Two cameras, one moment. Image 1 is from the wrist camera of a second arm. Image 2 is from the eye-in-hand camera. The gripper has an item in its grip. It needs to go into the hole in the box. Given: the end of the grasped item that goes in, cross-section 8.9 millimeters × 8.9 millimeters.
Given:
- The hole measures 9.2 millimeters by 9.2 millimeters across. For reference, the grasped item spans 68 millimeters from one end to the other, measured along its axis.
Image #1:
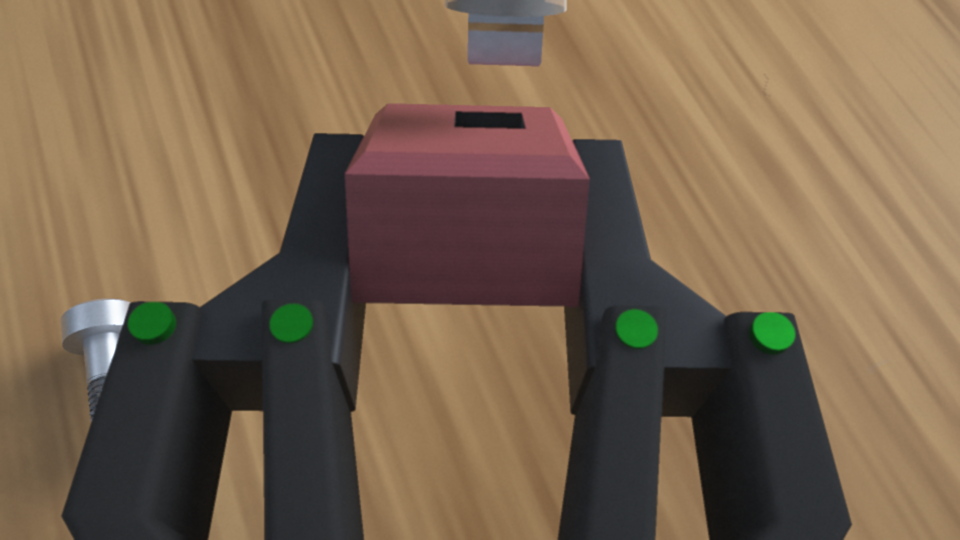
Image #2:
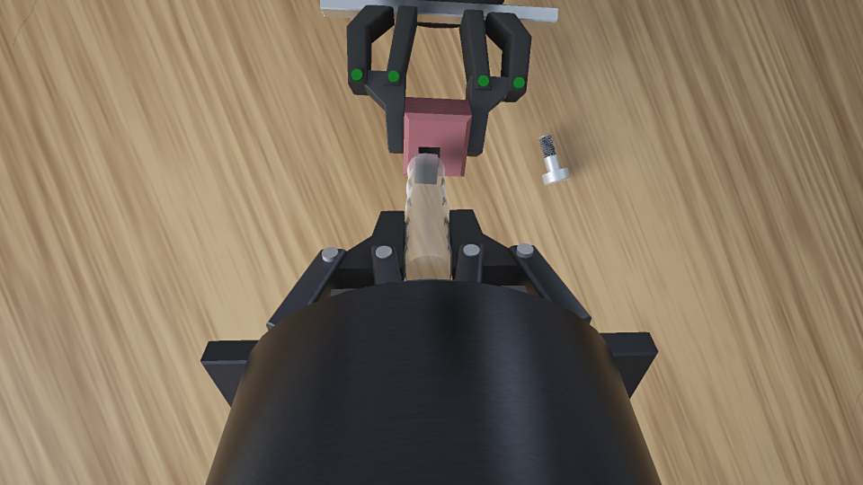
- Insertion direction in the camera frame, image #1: [-0.03, 0.91, 0.41]

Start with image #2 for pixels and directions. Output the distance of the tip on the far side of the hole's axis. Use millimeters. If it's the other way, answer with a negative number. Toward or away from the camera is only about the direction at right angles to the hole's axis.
-1.7
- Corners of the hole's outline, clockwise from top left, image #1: (455, 111), (521, 112), (526, 129), (453, 127)
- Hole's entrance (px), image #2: (429, 156)
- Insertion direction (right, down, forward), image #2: [-0.02, -0.64, 0.77]
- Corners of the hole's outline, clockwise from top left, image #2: (418, 146), (440, 147), (439, 166), (417, 165)

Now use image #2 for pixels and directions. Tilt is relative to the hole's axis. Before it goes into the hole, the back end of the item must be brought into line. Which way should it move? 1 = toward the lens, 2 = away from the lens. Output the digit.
2

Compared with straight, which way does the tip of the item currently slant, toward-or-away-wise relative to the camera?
Away from the camera
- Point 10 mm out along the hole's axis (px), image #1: (491, 41)
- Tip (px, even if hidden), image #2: (425, 163)
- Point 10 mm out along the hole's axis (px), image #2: (429, 168)
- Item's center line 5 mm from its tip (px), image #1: (505, 16)
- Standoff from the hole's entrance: 8.3 mm
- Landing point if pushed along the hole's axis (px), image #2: (425, 153)
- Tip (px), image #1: (503, 58)

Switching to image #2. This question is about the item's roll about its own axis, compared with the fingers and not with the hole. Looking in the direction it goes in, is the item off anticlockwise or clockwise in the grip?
clockwise

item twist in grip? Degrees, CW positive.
+5°
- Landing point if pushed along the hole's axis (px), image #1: (501, 122)

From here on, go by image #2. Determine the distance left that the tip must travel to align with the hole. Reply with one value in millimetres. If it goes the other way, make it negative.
-1.4

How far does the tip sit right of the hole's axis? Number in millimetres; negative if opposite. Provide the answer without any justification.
-1.4
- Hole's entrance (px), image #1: (489, 119)

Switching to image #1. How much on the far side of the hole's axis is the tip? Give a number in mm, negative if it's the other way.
-1.6

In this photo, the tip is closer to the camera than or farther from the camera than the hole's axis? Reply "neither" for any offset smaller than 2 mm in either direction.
neither
